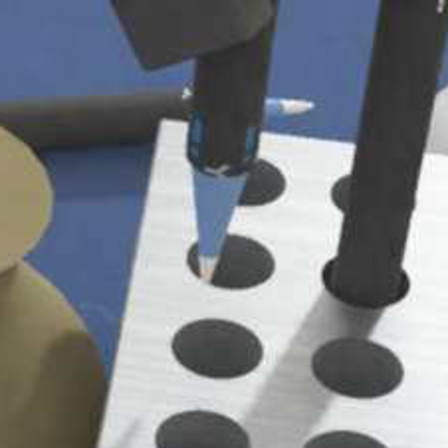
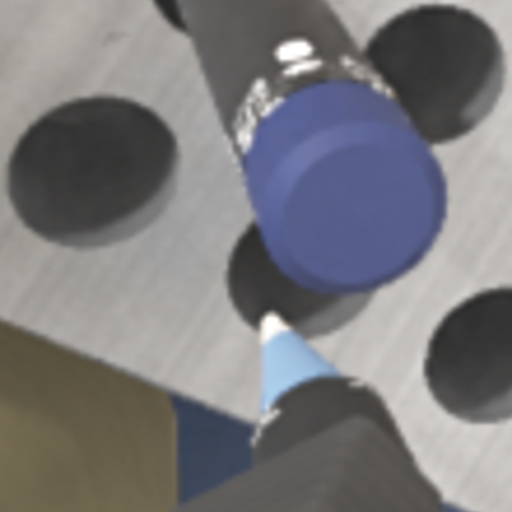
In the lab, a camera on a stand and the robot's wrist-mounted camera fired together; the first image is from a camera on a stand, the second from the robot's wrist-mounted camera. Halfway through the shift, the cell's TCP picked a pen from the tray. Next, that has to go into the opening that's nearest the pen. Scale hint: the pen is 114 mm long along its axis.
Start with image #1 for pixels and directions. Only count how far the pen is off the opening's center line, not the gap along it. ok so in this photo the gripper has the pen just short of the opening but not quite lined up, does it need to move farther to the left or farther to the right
farther to the right
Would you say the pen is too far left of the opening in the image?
Yes
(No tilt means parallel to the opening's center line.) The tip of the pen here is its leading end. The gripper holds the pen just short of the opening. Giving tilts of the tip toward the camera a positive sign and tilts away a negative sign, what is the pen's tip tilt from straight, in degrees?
-3°
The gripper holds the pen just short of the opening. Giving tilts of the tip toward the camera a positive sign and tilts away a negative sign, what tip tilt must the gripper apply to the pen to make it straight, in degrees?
+3°
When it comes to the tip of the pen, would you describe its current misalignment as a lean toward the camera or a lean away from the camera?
Away
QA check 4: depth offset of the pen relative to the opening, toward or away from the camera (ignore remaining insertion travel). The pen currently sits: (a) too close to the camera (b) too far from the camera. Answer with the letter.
b
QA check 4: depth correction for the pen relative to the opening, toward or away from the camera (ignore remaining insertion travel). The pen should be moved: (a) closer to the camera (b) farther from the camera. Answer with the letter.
a
